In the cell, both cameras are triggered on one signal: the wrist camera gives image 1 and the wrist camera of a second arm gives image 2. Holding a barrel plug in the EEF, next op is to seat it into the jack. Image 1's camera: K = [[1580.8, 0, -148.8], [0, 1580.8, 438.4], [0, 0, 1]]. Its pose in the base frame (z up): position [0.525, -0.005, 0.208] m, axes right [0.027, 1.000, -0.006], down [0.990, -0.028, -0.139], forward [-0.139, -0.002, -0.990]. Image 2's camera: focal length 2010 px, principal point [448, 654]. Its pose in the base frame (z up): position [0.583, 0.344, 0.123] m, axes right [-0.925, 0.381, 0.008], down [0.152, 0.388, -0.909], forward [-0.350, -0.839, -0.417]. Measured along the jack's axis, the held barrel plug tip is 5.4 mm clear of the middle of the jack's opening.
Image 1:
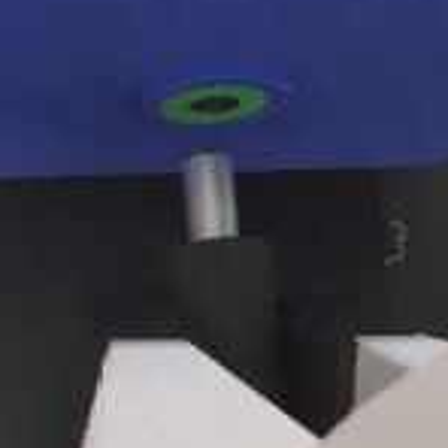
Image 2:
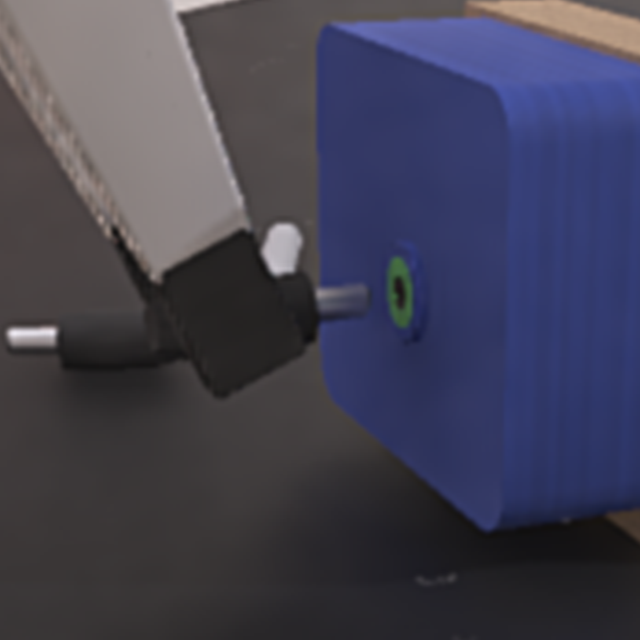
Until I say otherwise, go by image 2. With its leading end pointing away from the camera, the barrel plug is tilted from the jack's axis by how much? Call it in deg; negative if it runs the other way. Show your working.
If it were straight, the barrel plug would be seen about 71° from end-on
It's seen about 69° from end-on
Its tail end leans 71 - 69 = 2° towards the camera, so its leading end points away from the camera
Final answer: 2
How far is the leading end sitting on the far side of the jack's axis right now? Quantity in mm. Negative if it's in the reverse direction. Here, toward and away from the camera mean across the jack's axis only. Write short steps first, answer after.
Image 2: leading end at [367, 299], jack at [400, 292]
Image 1: leading end at [205, 154], jack at [213, 105]
Let g be the gap along the axis, d the offset away from image 2's camera, and s the offset downward in image 2
s ≈ 0.6 mm
In image 2 it looks 5.4 mm out along the axis: 0.94 g + 0.35 d = 5.4
In image 1 it looks -1.1 mm across the axis (right is positive): -1.0 d + 0.03 s = -1.1
Solving: g = 5.3 mm, d = 1.1 mm
Final answer: 1.1
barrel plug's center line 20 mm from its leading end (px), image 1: [223, 329]
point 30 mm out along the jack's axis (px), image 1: [229, 369]
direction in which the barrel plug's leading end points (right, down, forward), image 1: [-0.07, -0.99, 0.12]
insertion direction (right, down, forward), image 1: [-0.03, -0.99, 0.14]
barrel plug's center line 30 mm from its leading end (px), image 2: [195, 321]
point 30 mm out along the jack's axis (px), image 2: [226, 309]
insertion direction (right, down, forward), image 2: [0.92, -0.15, 0.35]
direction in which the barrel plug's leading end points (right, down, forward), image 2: [0.91, -0.18, 0.38]
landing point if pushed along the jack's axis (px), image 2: [398, 296]
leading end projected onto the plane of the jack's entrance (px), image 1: [202, 108]
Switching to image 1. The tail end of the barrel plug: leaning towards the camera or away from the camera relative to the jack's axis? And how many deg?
away, 2°
